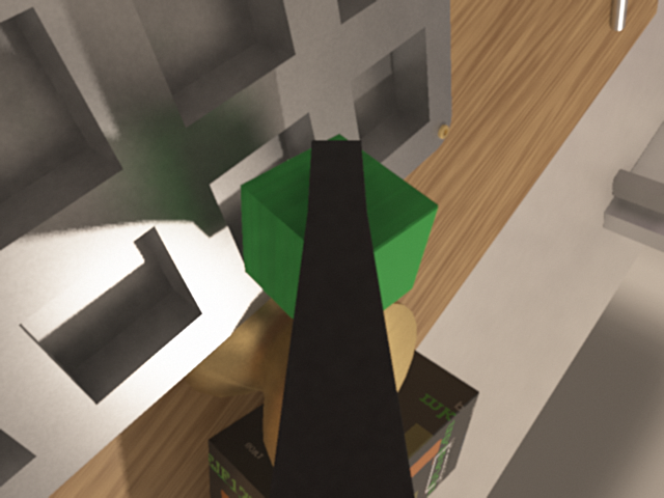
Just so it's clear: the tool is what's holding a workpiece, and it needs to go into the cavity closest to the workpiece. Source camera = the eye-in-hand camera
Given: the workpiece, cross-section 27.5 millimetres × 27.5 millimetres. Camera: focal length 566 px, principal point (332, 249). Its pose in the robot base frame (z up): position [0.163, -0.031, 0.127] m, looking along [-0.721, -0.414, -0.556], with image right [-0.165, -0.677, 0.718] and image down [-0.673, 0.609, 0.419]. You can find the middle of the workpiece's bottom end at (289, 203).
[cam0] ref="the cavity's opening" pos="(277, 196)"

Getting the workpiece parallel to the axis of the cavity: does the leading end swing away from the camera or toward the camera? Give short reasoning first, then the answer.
If it were straight, the workpiece would be seen about 50° from end-on
It's seen about 58° from end-on
Its back end leans 58 - 50 = 8° away from the camera, so its leading end points toward the camera
Answer: Away

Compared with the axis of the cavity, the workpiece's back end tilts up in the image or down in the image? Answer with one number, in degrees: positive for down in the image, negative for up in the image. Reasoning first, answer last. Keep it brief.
Leading end at (289, 203)
20 mm back along its center line: (350, 254)
If it were straight, that would be at (354, 239)
The difference has a component of 15.6 px down in the image
At about 4.72 px/mm, that's 15.6 / 4.72 = 3.3 mm
Its back end leans asin(3.3 / 20) = 9° that way, so its leading end points up in the image
Answer: 9

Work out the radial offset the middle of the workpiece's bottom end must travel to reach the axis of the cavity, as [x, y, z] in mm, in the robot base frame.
[-6.1, -3.9, 0.0]

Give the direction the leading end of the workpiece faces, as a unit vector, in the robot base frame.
[0.19, -0.07, -0.98]

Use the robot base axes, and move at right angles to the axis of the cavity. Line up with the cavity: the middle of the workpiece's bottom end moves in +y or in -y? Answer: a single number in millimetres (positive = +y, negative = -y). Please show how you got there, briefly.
Move down in the image ≈ -0.1 mm, along [-0.53, 0.85, 0.00]
Move away from the camera ≈ 7.3 mm, along [-0.85, -0.53, 0.00]
y: -0.1 × 0.85 + 7.3 × -0.53 = -4.0 mm
Answer: -4.0

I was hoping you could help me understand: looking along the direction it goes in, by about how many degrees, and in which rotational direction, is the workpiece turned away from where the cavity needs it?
9° clockwise

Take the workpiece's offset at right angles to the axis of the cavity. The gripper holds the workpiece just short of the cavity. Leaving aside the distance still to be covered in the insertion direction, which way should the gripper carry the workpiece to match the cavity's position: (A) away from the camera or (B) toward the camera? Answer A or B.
A

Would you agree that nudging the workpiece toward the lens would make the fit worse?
Yes

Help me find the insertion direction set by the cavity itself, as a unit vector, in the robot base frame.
[0.00, 0.00, -1.00]

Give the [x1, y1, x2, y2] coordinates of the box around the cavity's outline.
[209, 112, 330, 275]

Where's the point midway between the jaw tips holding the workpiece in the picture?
(335, 222)

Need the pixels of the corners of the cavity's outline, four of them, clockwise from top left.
(209, 184), (308, 112), (330, 206), (248, 275)

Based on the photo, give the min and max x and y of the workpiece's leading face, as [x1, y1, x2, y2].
[239, 132, 338, 270]

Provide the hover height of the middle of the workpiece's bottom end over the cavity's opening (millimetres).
10.5 mm

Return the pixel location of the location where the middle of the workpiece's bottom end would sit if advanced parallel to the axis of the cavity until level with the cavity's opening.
(260, 187)
